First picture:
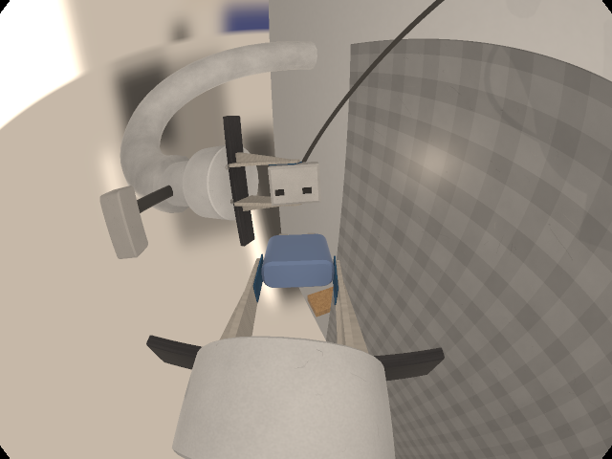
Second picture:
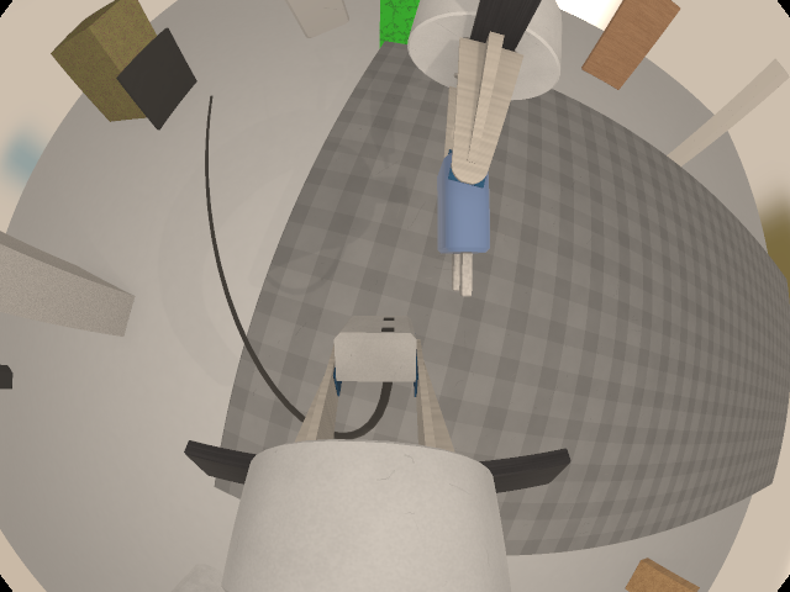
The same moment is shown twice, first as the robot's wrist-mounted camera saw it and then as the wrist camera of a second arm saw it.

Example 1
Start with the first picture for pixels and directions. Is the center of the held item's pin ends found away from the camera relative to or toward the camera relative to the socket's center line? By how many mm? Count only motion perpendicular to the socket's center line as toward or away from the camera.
Away, 32.0 mm
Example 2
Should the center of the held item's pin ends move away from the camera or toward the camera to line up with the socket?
Toward
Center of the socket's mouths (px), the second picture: (388, 323)
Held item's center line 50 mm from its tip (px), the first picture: (297, 269)
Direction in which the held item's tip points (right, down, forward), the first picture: [-0.04, -0.38, 0.93]
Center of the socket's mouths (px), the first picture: (293, 191)
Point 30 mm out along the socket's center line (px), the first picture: (292, 201)
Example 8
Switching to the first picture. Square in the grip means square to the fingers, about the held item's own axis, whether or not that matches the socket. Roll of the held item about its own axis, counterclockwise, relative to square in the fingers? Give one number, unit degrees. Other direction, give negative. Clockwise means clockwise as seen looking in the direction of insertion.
2
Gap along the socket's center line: 13.8 mm
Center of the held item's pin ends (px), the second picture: (460, 292)
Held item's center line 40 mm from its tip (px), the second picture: (460, 203)
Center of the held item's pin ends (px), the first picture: (297, 235)
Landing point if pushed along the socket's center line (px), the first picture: (297, 228)
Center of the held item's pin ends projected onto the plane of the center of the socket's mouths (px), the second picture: (459, 323)
